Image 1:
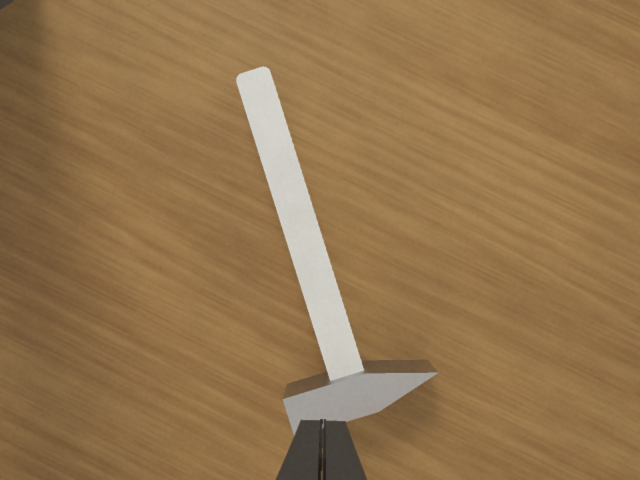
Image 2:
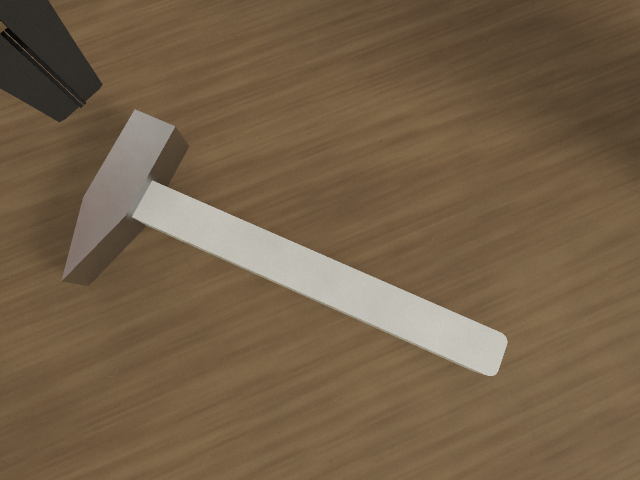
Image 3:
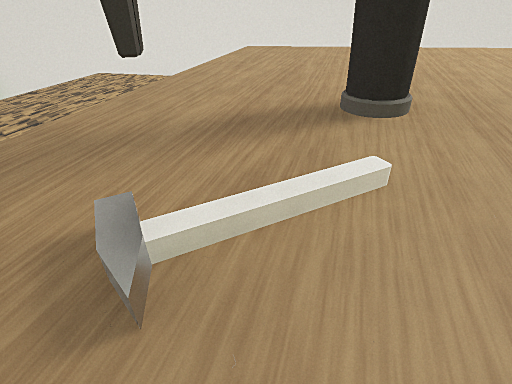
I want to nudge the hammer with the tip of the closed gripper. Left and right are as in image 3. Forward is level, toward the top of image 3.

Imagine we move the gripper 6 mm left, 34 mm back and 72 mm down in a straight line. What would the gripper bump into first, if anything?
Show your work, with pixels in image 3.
Path of the gripper's tip: (132, 55) to (132, 228)
Height above the table: 107 mm to 35 mm
Nothing is in the way.
Answer: Nothing
